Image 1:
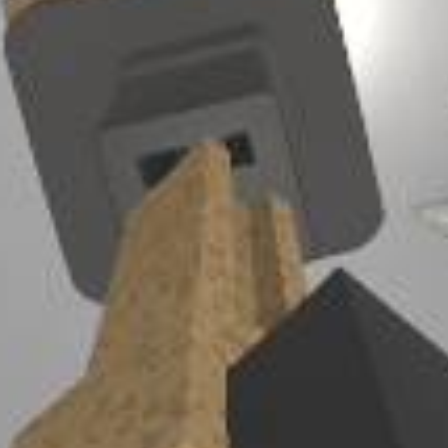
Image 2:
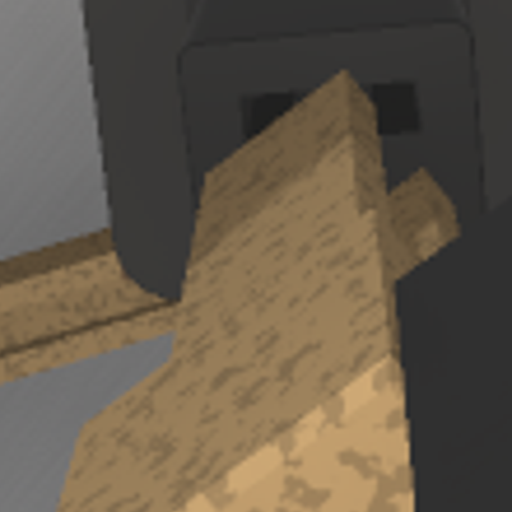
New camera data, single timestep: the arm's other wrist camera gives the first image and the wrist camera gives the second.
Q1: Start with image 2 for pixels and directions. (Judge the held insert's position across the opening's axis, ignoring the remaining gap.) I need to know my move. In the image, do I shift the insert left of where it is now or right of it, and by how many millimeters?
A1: Right of it, 1 mm
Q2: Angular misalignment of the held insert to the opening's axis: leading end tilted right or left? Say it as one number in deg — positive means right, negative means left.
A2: -1
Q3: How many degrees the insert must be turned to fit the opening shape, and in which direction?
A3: 33° clockwise
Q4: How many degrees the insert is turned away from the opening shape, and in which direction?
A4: 33° counterclockwise
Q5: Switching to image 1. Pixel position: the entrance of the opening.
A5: (205, 197)
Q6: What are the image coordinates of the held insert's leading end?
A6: (210, 210)
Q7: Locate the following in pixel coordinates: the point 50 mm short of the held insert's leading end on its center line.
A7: (204, 363)
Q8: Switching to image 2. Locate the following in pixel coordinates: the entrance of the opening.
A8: (336, 174)
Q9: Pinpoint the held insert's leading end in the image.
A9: (329, 188)
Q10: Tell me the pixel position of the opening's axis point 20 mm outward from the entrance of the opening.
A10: (336, 231)
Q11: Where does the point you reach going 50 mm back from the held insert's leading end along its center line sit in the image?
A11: (336, 370)
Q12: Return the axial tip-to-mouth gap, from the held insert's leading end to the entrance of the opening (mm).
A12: 6 mm
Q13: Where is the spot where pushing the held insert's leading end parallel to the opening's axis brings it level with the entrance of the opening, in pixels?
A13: (329, 172)
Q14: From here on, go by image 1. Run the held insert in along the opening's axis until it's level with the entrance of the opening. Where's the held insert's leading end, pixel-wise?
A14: (210, 197)
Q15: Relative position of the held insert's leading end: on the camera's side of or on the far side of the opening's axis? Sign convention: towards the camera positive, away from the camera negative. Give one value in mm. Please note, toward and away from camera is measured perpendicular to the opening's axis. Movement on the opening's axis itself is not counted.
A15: 0
